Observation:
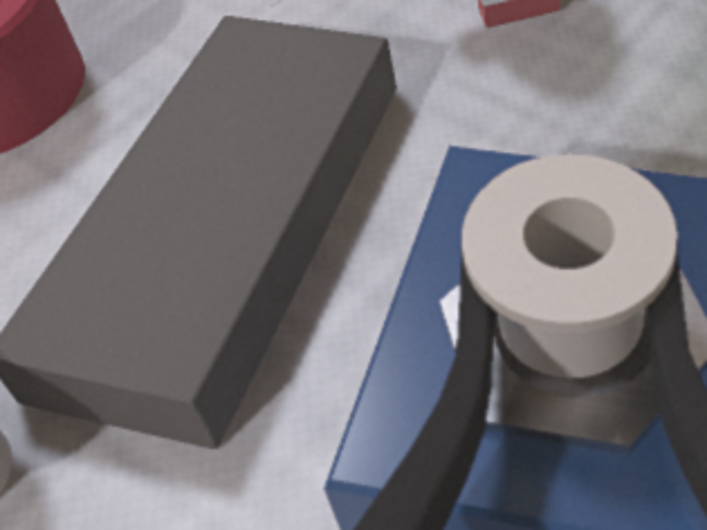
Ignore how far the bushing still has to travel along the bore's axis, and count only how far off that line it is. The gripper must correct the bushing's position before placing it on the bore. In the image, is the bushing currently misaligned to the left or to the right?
To the left
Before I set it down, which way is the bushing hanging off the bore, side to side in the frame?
Left
